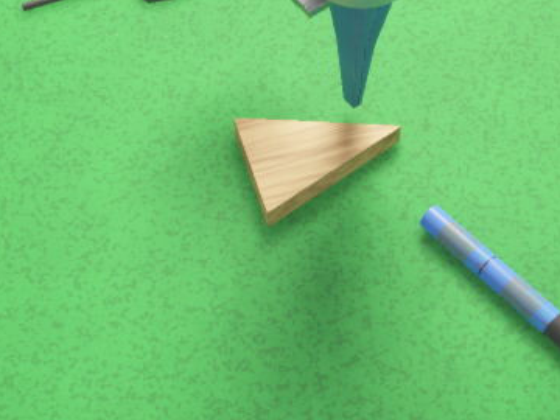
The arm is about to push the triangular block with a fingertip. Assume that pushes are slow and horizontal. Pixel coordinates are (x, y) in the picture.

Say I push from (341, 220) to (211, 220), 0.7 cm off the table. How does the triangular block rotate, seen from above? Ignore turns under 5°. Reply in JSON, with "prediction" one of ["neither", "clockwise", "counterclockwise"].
{"prediction": "clockwise"}
